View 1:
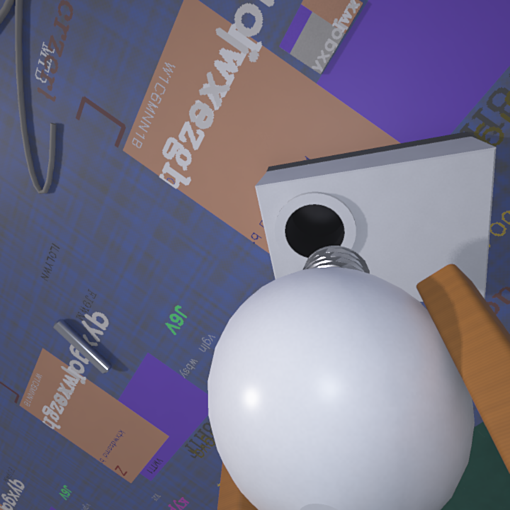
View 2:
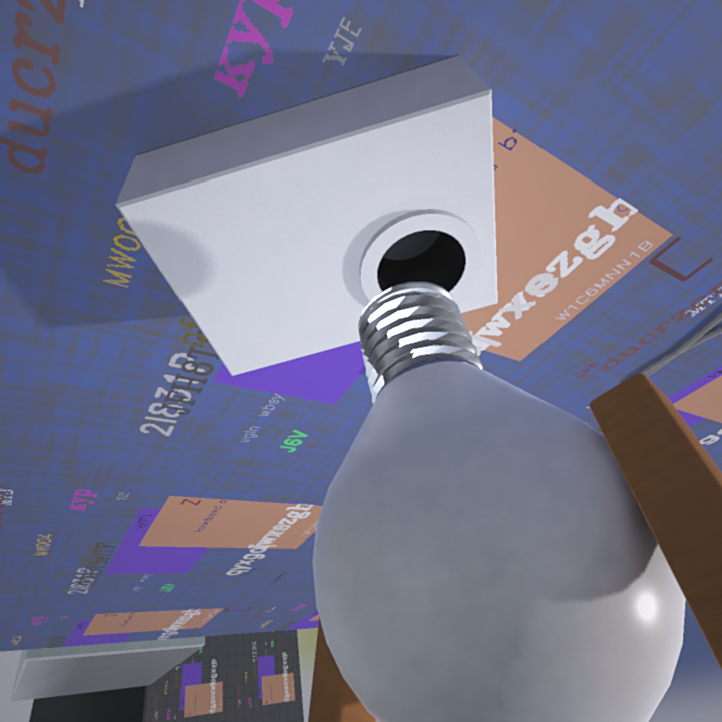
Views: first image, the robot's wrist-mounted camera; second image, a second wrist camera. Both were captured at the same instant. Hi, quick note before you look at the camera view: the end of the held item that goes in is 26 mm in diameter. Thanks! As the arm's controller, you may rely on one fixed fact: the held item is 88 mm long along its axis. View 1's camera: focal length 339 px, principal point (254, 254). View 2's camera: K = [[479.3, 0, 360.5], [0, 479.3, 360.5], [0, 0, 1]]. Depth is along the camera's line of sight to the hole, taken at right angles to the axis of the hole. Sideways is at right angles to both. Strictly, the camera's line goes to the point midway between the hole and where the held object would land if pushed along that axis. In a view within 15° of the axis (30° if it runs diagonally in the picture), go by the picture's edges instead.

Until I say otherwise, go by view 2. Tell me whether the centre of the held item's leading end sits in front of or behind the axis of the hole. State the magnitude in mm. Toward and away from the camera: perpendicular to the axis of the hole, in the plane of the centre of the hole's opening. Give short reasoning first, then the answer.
View 2: leading end at (407, 319), hole at (421, 270)
View 1: leading end at (335, 274), hole at (314, 232)
Let g be the gap along the axis, d the offset away from view 2's camera, and s the offset to the right in view 2
s ≈ -8.2 mm
In view 2 it looks 9.8 mm out along the axis: 0.62 g + 0.78 d + 0.03 s = 9.8
In view 1 it looks 14.7 mm out along the axis: 0.39 g - 0.84 d + 0.38 s = 14.7
Solving: g = 27.1 mm, d = -8.6 mm
Answer: In front, 8.6 mm

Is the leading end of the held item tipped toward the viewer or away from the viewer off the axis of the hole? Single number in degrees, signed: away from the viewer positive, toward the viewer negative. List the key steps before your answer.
If it were straight, the held item would be seen about 43° from end-on
It's seen about 46° from end-on
Its tail end leans 46 - 43 = 3° away from the viewer, so its leading end points toward the viewer
Answer: -3

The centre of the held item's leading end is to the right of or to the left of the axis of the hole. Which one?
Left
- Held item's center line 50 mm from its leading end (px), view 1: (331, 361)
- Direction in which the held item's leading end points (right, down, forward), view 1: [0.23, -0.40, 0.89]
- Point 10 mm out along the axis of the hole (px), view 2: (429, 290)
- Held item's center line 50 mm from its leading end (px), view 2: (465, 506)
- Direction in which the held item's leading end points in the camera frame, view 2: [-0.15, -0.74, 0.65]
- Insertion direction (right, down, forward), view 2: [-0.14, -0.71, 0.69]
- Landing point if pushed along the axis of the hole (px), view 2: (387, 258)
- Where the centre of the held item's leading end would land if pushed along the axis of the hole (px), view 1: (336, 245)
